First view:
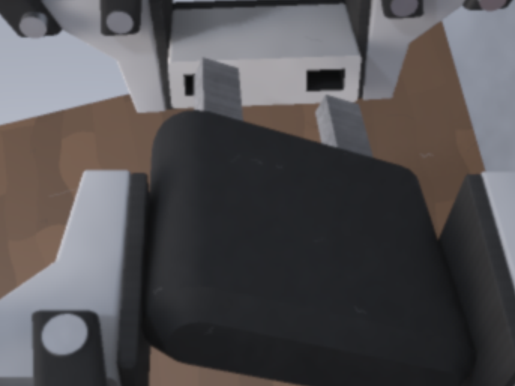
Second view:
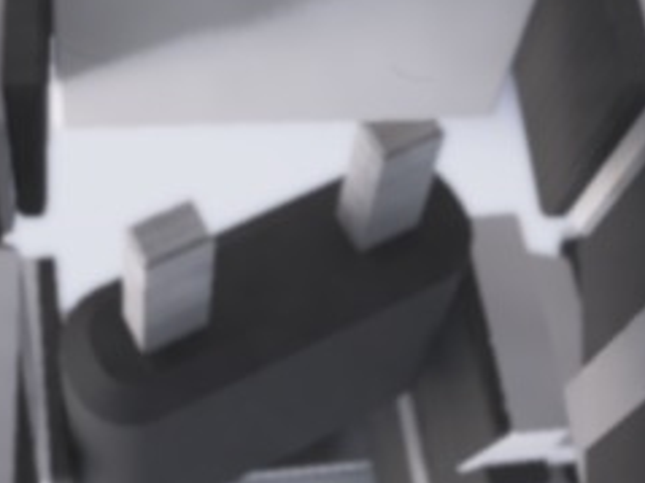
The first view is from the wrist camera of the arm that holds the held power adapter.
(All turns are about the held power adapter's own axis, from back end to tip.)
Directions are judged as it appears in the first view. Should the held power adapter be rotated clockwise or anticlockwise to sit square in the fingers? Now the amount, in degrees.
19° anticlockwise
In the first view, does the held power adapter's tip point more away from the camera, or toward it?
away
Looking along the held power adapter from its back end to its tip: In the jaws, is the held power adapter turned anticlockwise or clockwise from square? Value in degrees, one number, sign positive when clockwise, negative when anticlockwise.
19
